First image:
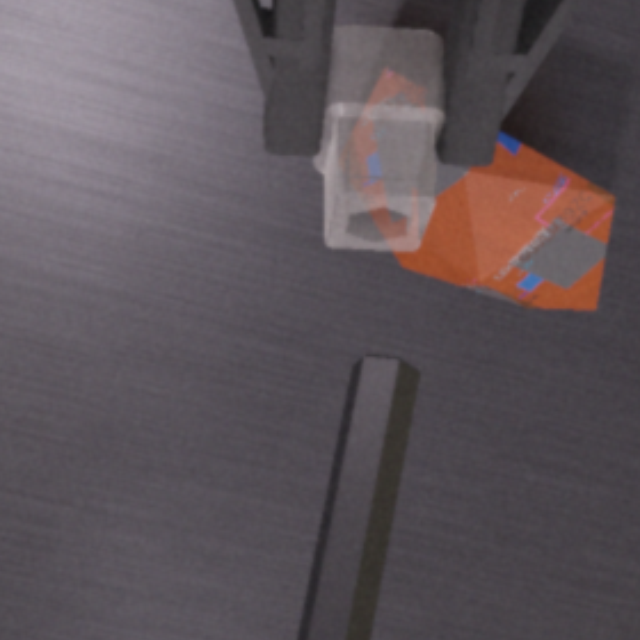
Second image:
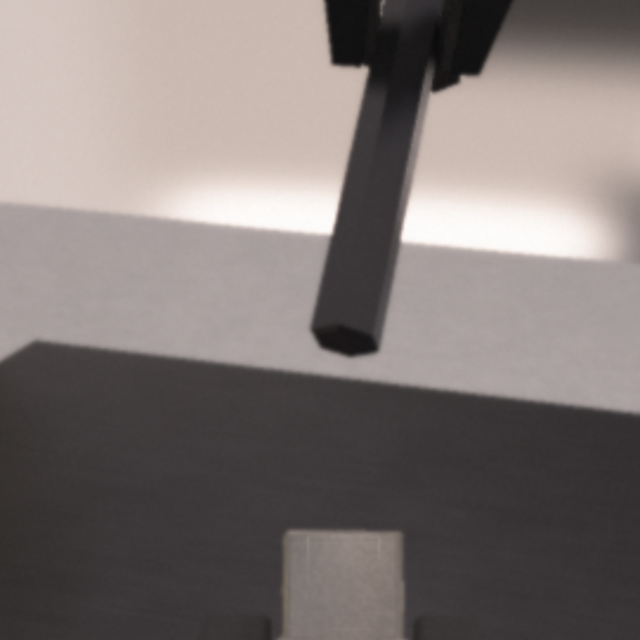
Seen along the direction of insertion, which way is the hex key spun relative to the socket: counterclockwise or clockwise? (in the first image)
It's spun clockwise.
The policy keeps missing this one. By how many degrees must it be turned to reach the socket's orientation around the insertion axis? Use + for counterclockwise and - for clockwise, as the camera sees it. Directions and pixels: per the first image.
12.4°
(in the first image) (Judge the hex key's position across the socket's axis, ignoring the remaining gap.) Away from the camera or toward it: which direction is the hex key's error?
Toward the camera.
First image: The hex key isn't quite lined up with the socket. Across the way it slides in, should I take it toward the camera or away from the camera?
away
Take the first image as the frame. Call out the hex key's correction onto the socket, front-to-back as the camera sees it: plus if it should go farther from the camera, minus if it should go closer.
+4.3 mm
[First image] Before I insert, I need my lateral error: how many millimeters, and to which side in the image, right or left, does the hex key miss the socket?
0.8 mm, right
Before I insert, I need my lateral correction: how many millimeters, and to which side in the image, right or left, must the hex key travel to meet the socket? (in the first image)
0.8 mm, left
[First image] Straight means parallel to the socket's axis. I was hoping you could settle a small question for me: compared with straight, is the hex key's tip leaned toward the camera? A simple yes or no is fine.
Yes
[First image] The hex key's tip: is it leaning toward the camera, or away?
toward
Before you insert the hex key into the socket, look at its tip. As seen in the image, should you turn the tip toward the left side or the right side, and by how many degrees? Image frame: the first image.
The left side, 11.2 degrees
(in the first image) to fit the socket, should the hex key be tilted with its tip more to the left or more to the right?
left
